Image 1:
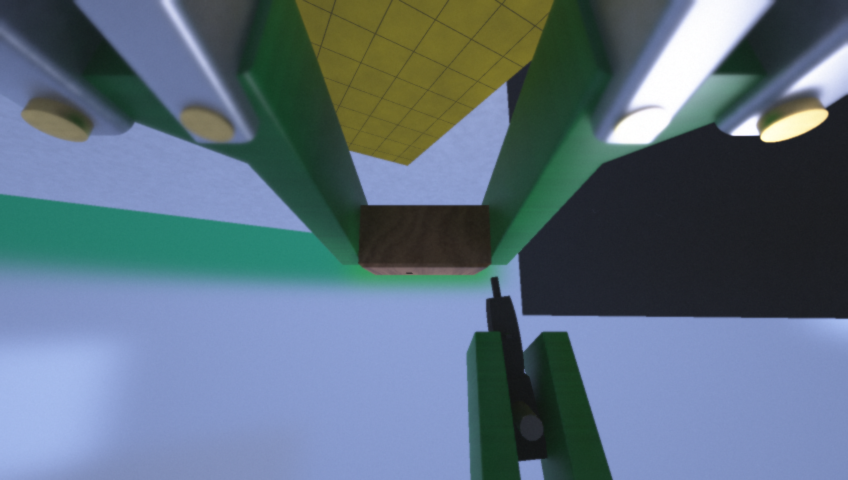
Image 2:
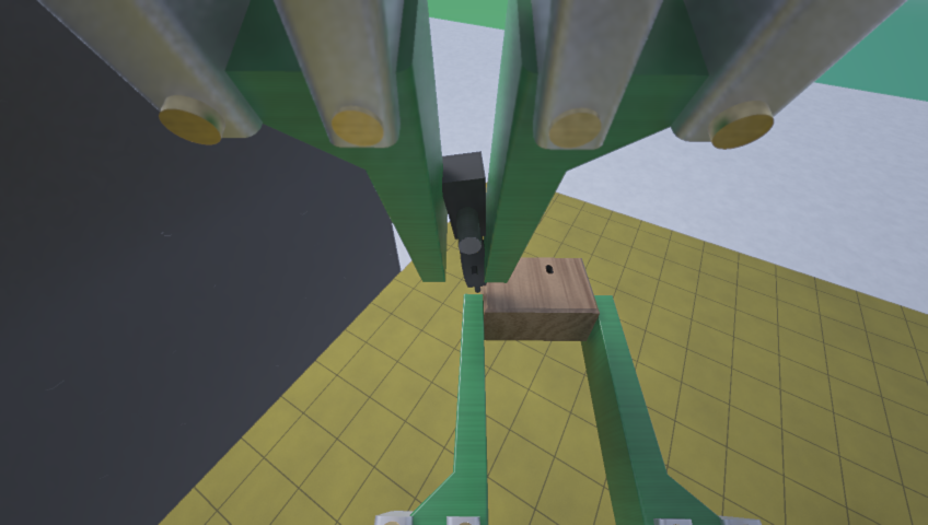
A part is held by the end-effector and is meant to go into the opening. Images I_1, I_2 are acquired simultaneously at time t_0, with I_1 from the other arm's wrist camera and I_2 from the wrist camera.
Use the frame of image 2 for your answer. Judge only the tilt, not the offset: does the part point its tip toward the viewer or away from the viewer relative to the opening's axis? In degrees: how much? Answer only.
3.0° away

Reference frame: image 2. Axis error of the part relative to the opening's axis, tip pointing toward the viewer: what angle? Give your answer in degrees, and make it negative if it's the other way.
-3.0

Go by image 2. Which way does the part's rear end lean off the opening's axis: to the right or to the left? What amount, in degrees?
6.1° left

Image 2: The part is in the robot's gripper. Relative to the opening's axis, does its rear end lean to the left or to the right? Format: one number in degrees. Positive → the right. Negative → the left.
-6.1

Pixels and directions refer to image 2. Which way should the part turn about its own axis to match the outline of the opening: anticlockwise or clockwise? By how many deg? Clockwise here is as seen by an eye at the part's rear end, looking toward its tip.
Unclear from this view: somewhere between 7.0° clockwise and 25.0° anticlockwise. A closer look or another angle would help.

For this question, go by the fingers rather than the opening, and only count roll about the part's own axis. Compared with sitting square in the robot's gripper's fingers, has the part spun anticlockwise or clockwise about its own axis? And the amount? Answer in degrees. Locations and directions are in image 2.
Can't tell exactly from this view: probably between 22.0° clockwise and 10.0° anticlockwise. A closer look or another angle would help.

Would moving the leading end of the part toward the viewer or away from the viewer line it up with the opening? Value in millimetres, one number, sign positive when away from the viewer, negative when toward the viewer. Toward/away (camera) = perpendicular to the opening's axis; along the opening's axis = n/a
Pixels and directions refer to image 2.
+14.4
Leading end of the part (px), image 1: (494,277)
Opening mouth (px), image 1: (409,273)
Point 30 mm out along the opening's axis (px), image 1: (408,382)
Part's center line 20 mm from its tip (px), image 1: (507,357)
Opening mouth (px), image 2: (549,269)
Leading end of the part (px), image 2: (477,288)
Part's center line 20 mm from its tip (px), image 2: (470,238)
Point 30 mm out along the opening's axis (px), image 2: (570,188)
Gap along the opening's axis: 2.0 mm
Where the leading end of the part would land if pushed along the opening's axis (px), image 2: (477,292)
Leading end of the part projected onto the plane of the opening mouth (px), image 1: (493,269)

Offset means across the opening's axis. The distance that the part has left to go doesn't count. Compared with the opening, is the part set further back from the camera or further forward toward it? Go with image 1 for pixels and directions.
Further forward

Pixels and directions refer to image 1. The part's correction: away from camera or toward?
Away from the camera.
